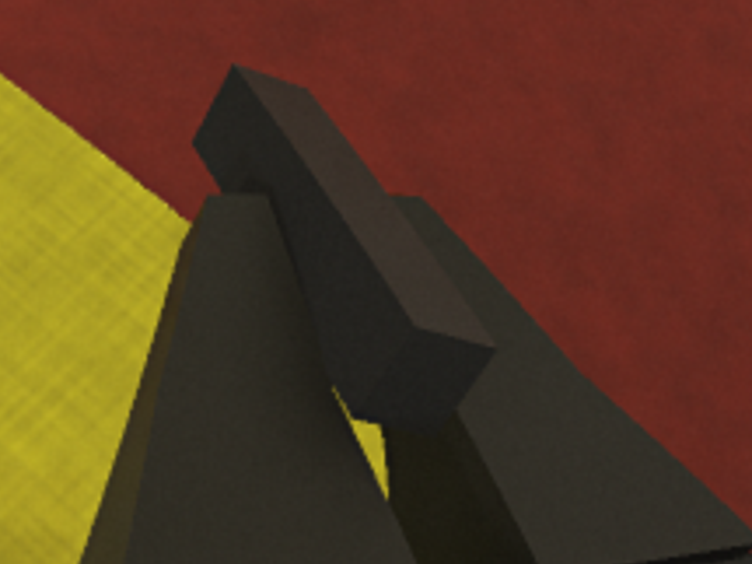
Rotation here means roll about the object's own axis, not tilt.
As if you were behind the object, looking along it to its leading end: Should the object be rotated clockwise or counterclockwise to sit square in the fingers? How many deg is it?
counterclockwise, 16°
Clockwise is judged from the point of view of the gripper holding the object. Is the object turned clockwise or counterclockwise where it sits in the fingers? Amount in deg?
clockwise, 16°
